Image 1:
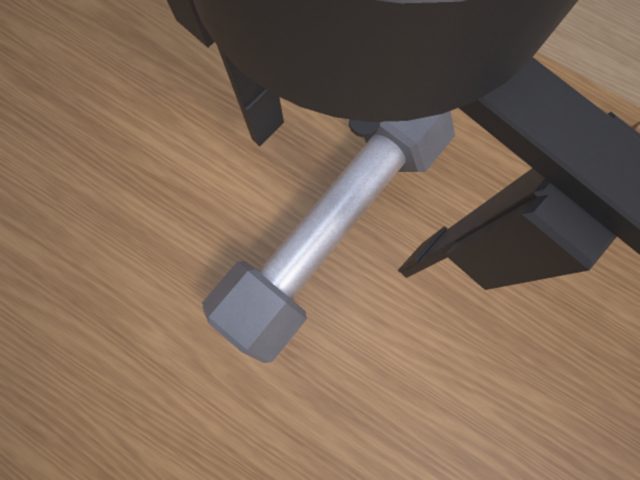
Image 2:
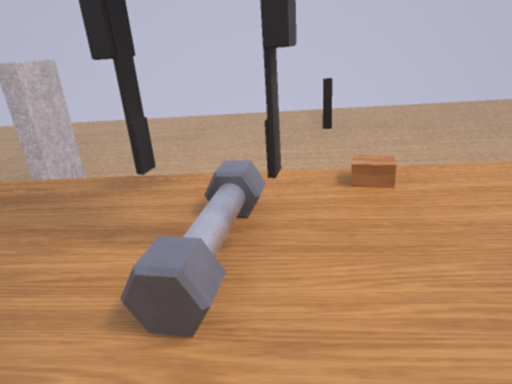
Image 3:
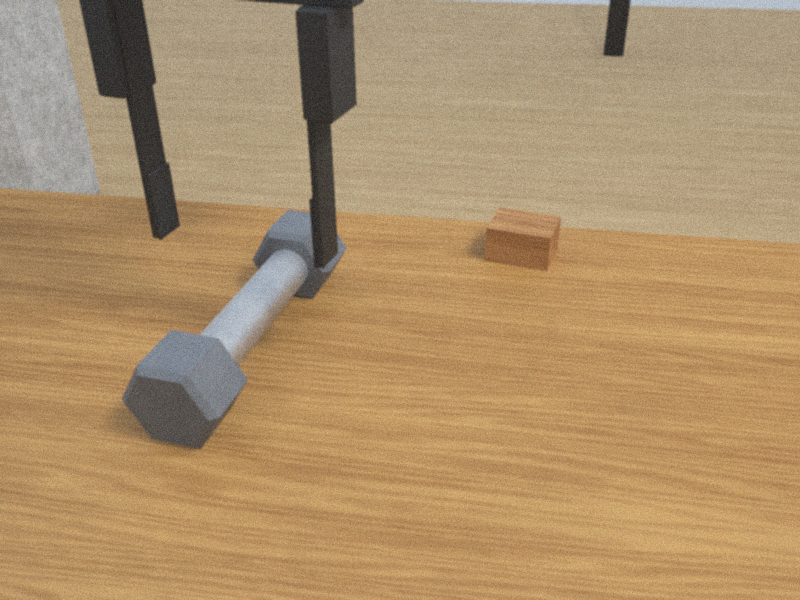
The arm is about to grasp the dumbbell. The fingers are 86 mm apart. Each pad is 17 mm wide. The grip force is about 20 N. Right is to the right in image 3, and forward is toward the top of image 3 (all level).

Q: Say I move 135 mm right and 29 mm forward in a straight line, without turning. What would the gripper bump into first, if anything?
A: Nothing
